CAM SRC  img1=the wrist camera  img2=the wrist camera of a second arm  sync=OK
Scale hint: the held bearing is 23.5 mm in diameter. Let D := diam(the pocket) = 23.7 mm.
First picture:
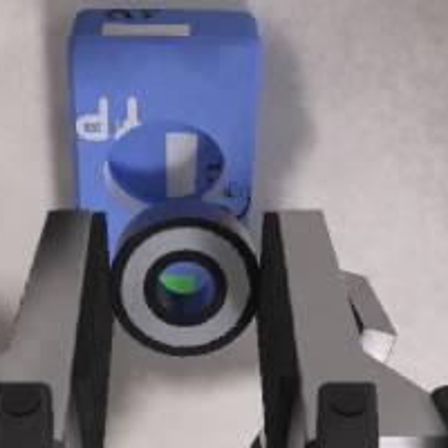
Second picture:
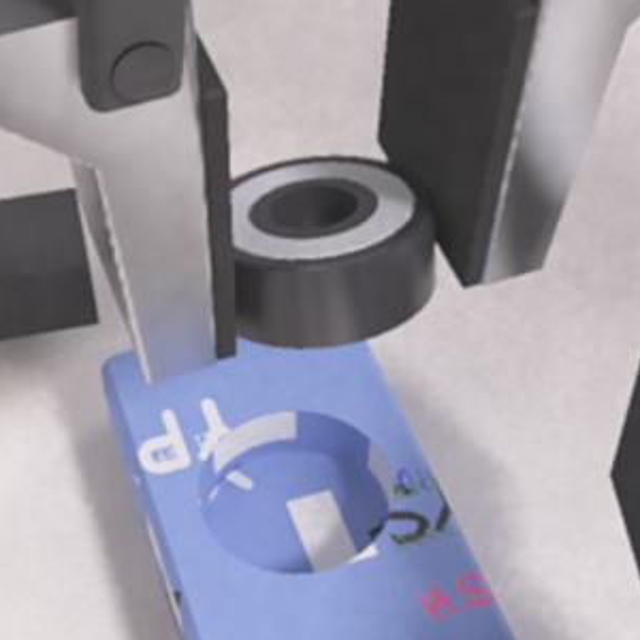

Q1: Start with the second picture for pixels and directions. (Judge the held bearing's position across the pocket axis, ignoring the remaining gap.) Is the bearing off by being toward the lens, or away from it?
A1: Away from the lens, 3.8 mm.
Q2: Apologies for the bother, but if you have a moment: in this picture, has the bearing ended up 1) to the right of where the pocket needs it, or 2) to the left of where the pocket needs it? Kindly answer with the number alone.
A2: 1
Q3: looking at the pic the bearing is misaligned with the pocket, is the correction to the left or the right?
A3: to the left
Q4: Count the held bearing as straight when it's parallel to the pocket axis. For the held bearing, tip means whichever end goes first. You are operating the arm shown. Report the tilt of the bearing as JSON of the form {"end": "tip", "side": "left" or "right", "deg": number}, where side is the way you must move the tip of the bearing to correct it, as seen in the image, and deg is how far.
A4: {"end": "tip", "side": "left", "deg": 6}
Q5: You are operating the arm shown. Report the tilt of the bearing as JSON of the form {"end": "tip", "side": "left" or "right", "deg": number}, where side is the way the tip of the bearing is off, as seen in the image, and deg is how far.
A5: {"end": "tip", "side": "right", "deg": 6}
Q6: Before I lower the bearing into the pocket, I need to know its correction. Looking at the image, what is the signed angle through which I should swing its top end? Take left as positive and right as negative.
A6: -6°
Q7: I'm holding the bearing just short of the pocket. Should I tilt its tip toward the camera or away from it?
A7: Away from the camera.
